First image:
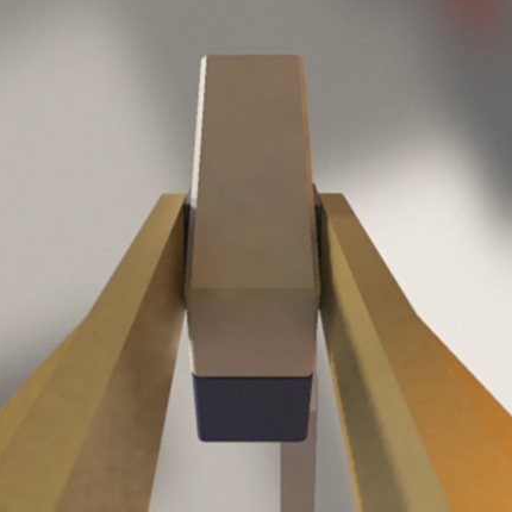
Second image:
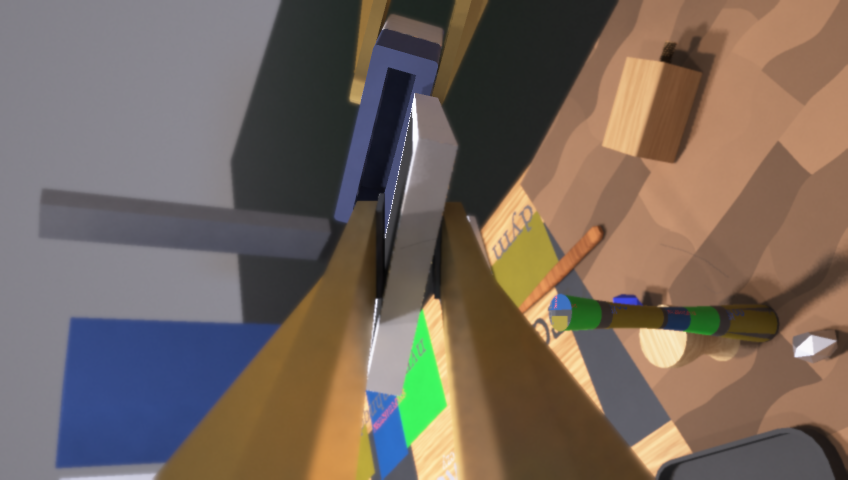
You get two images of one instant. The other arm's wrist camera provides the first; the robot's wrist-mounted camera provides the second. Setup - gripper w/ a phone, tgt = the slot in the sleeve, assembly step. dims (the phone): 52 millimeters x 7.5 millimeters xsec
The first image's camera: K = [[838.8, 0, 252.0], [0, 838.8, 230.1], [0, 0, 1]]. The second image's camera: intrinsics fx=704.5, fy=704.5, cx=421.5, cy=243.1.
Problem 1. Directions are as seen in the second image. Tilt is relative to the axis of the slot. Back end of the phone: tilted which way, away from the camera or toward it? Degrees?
Toward the camera, 15°
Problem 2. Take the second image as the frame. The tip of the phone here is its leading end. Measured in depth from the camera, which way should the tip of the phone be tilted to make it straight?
Toward the camera
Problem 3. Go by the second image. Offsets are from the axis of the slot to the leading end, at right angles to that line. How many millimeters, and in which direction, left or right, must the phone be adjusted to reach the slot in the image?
11.0 mm, left
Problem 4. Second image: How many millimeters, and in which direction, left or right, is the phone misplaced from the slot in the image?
11.0 mm, right
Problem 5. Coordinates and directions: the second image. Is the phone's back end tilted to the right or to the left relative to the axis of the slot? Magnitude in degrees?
Right, 1 degree
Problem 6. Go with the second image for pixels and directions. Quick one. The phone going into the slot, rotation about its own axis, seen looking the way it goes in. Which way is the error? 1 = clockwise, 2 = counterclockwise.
2
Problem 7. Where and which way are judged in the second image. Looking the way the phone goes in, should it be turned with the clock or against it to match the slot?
With it
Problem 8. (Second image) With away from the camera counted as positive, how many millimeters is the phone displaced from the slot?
2.2 mm
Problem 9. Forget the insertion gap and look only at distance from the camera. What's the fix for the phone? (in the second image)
Move it toward the camera.
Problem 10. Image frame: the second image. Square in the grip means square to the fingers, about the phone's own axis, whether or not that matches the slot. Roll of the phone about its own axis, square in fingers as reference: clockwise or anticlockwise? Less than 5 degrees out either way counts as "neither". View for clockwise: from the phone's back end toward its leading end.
Clockwise
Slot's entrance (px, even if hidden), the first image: (252, 308)
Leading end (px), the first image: (300, 332)
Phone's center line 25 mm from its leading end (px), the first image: (299, 413)
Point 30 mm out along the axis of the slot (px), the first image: (252, 386)
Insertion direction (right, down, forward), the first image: [0.00, -0.70, -0.71]
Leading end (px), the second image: (409, 174)
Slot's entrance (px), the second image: (382, 146)
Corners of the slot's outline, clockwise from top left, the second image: (387, 67), (416, 75), (378, 216), (352, 209)
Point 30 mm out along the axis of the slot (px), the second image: (370, 184)
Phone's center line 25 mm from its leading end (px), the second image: (409, 190)
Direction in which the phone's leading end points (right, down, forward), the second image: [-0.02, -0.29, 0.96]
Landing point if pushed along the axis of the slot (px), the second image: (412, 160)
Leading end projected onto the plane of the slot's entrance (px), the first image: (302, 301)
